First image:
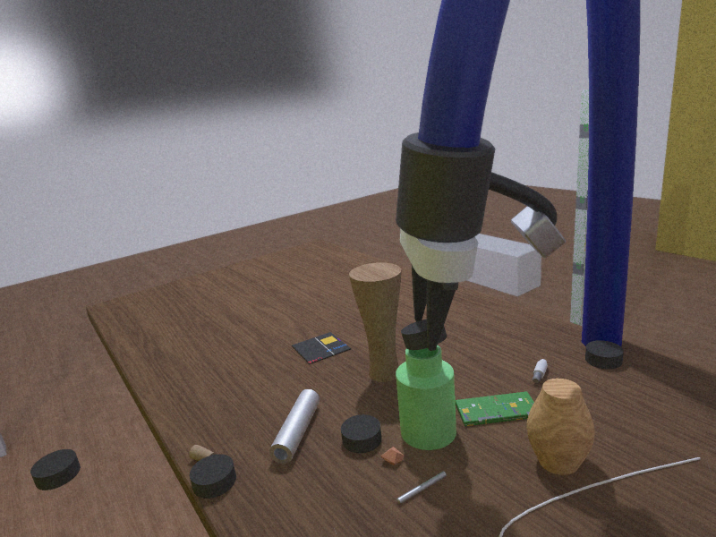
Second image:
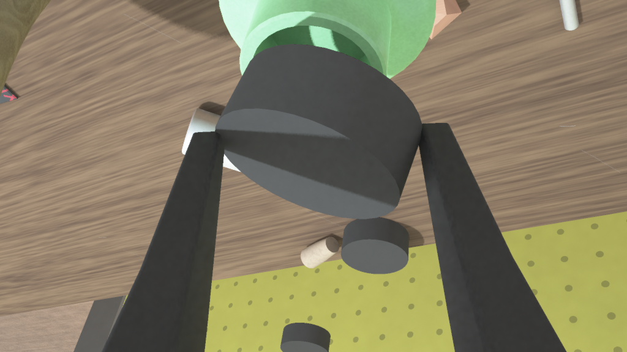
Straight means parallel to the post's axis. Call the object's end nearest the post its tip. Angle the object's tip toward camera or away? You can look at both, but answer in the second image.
away
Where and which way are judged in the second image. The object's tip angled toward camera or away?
toward
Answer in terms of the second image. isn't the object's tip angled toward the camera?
yes
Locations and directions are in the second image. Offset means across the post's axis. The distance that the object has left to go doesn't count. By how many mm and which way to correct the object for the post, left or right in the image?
6 mm left
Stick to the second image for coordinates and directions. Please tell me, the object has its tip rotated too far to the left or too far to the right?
Too far to the right.
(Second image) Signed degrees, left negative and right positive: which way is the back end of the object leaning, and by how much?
-12°
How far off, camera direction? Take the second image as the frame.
3 mm too close to the camera.
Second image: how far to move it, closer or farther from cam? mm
farther, 3 mm
